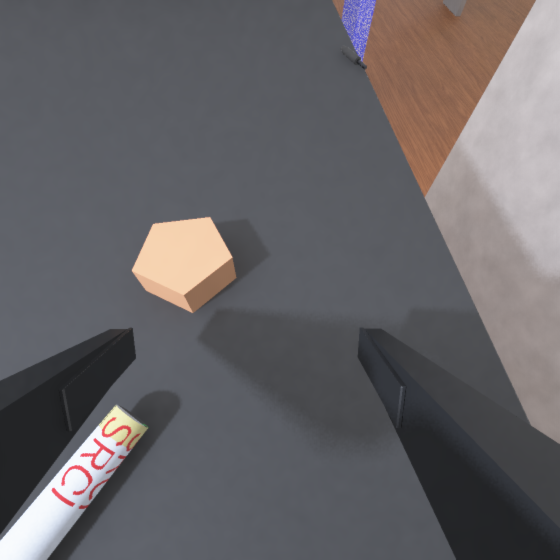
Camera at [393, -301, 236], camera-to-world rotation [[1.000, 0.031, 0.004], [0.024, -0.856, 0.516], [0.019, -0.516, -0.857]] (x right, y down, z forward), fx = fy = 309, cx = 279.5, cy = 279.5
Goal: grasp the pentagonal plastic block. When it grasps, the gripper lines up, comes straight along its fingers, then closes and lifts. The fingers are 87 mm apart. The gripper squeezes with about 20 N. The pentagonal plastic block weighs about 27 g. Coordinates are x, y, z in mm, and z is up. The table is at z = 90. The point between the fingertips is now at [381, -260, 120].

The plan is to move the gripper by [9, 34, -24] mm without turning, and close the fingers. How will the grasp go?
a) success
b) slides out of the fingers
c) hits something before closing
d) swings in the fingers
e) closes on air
c

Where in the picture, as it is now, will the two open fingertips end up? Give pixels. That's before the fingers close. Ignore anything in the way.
[189, 295] and [358, 295]

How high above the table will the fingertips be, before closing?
6 mm

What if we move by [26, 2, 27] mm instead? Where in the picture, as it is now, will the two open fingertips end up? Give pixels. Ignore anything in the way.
[186, 310] and [459, 310]
